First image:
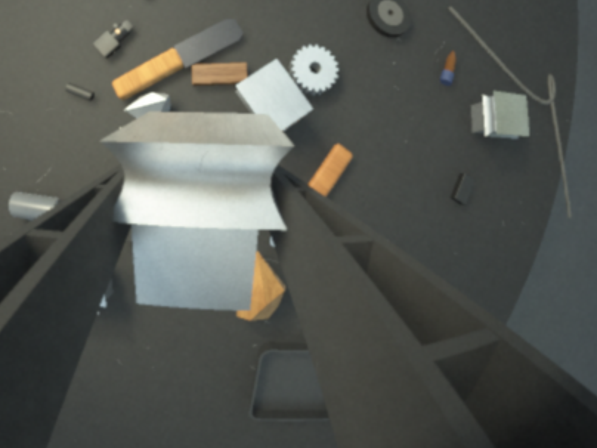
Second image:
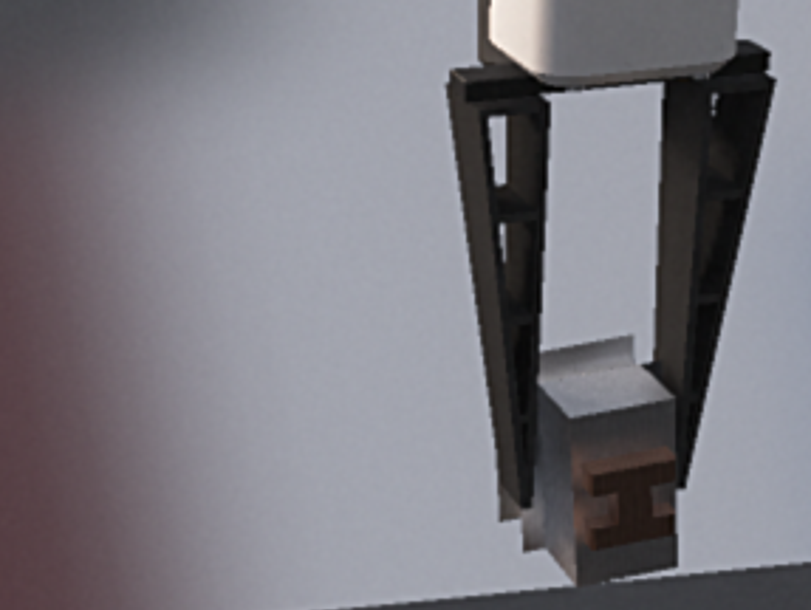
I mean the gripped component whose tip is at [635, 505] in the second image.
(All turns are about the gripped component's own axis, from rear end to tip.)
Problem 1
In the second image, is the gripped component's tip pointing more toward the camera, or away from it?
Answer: toward
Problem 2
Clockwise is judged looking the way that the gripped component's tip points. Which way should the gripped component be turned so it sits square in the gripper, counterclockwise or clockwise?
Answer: counterclockwise
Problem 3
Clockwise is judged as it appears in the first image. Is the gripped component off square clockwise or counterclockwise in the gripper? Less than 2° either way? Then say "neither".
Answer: clockwise
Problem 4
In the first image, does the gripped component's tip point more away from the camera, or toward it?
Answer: away
